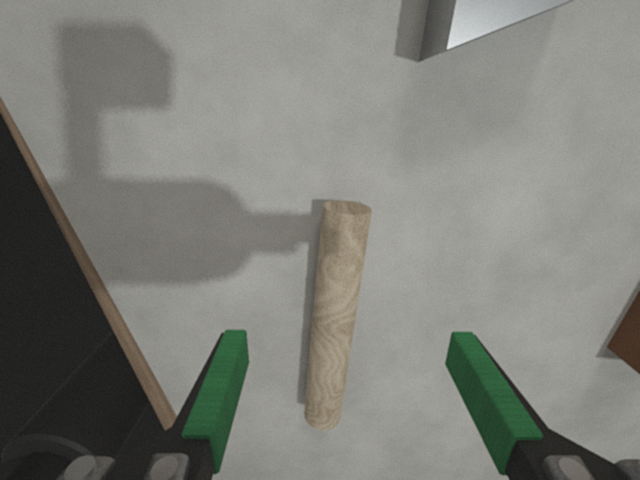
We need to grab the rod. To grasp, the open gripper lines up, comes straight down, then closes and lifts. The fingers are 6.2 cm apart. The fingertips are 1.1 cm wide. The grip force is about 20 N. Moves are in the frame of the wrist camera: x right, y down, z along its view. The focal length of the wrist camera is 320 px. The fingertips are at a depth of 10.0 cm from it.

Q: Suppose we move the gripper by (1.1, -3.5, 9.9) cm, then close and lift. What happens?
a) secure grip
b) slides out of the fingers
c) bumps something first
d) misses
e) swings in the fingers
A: b
